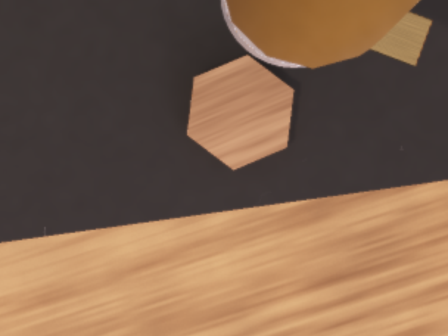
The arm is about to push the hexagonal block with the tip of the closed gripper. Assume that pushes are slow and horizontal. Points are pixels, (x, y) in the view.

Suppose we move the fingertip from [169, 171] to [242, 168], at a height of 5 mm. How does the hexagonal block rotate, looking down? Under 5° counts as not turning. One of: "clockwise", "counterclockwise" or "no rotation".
counterclockwise
